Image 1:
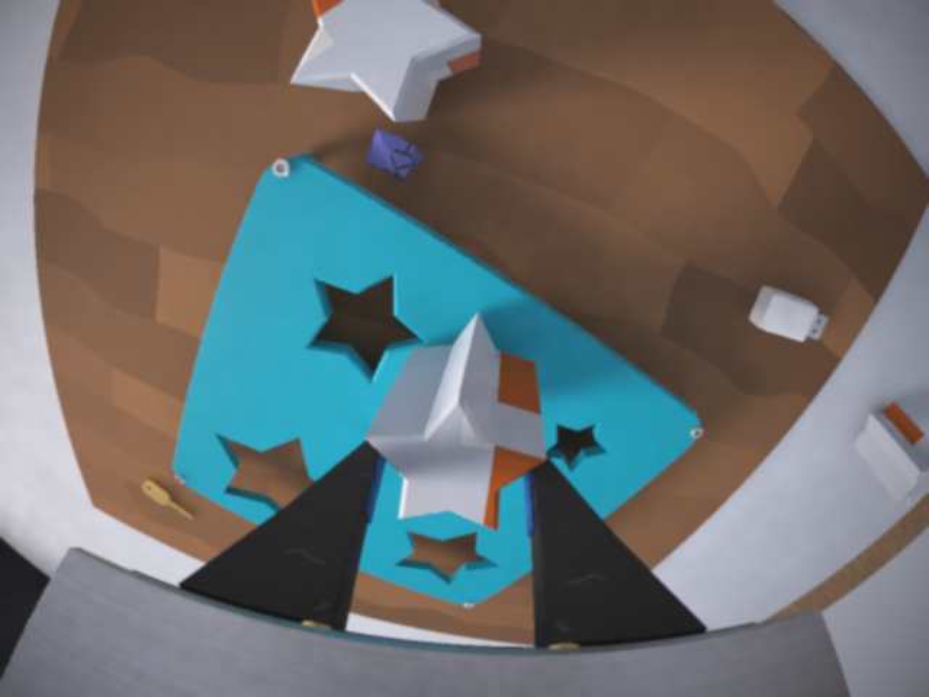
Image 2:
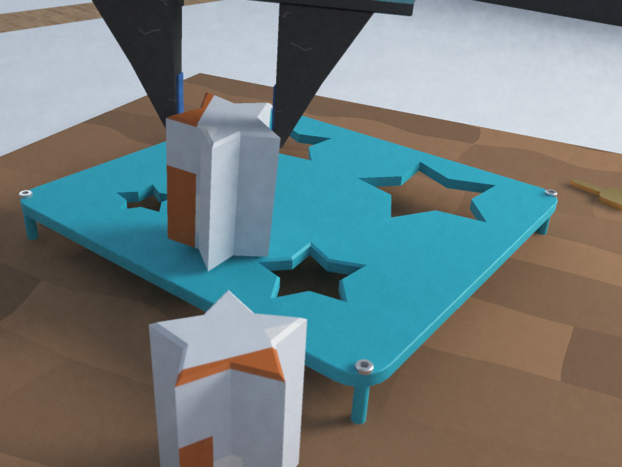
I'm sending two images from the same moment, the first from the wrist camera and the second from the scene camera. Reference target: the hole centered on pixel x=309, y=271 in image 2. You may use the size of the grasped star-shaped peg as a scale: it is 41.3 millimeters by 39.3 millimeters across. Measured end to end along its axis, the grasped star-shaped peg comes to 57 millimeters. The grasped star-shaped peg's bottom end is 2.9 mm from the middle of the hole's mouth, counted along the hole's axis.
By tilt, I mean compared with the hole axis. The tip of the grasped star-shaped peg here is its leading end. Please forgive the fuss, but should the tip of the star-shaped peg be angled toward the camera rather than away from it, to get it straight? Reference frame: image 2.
Yes
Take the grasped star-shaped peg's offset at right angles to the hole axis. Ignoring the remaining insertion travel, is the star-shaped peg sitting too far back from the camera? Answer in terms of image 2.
Yes.
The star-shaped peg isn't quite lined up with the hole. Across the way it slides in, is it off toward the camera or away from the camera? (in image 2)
away
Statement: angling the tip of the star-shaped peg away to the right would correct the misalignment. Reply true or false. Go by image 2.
true
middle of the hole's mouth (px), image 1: (361, 327)
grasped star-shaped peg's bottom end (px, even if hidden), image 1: (472, 371)
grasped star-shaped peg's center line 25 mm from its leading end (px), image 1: (465, 408)
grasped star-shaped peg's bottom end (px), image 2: (221, 239)
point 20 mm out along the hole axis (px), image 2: (312, 227)
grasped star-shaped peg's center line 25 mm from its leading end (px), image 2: (224, 189)
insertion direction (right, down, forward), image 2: [-0.05, 0.87, 0.49]
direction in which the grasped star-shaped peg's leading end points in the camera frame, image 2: [-0.12, 0.79, 0.61]
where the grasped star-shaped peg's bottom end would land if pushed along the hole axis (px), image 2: (221, 245)
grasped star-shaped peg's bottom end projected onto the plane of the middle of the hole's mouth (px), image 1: (472, 367)
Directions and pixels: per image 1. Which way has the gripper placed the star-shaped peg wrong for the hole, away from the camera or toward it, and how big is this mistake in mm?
Away from the camera, 6 mm.
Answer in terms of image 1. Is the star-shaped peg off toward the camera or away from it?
away
